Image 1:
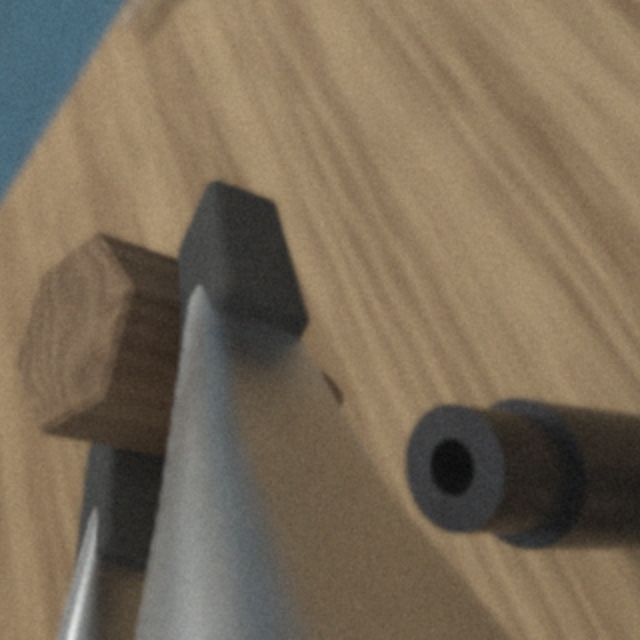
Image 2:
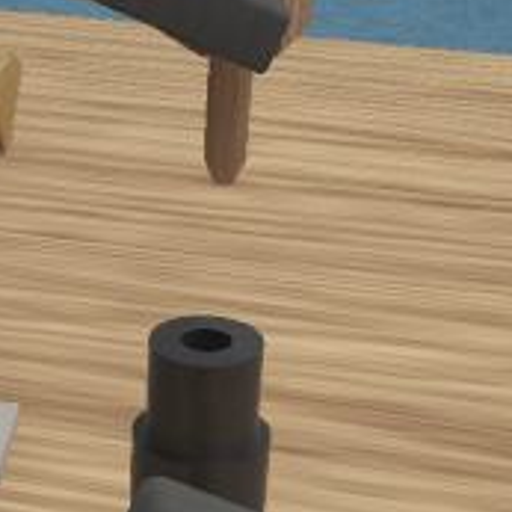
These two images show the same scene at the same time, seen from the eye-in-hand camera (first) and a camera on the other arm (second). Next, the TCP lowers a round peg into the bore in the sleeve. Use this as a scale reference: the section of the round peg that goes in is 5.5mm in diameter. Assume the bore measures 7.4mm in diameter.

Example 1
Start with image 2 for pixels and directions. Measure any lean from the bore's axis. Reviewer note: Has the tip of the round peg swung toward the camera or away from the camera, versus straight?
The tip has swung 6.8° away from the camera.

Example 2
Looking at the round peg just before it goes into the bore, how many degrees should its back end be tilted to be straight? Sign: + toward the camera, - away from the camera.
-6.8°

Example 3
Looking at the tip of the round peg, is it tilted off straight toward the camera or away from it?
Away

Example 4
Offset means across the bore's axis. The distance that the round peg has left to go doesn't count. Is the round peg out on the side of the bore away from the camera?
No

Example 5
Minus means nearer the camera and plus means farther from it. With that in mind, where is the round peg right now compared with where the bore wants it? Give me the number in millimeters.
-8 mm

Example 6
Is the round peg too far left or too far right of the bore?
right

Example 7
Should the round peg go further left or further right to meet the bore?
left
